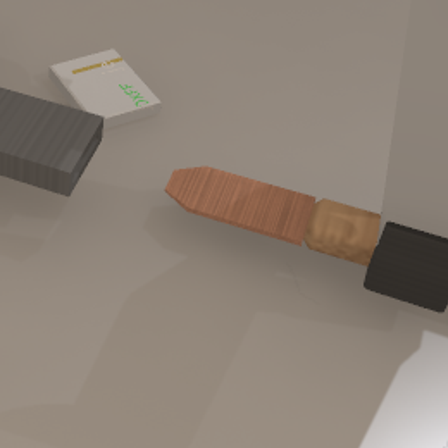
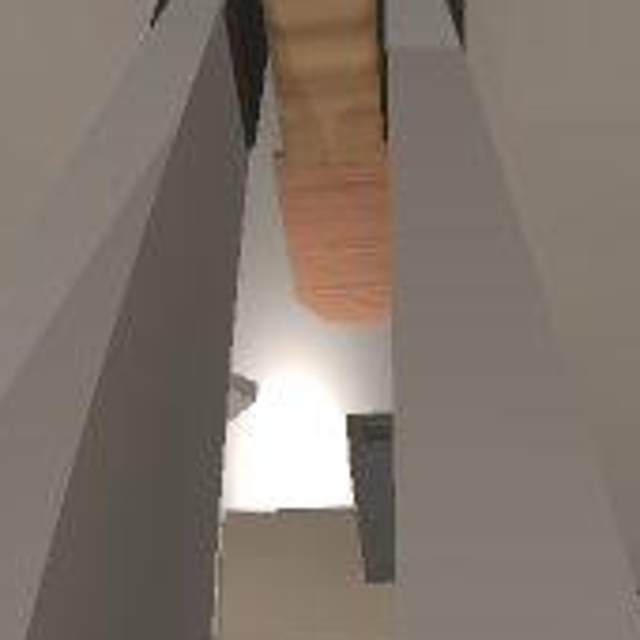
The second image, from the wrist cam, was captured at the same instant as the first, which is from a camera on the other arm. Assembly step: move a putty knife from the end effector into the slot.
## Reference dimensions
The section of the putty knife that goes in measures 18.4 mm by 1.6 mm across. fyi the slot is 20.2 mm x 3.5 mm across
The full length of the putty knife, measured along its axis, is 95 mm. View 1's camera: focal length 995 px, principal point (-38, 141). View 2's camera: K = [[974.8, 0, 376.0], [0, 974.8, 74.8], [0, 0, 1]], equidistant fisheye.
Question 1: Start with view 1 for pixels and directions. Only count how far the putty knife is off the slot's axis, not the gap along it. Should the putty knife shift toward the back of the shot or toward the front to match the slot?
Toward the front
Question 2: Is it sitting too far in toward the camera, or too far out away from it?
Too far out away from it
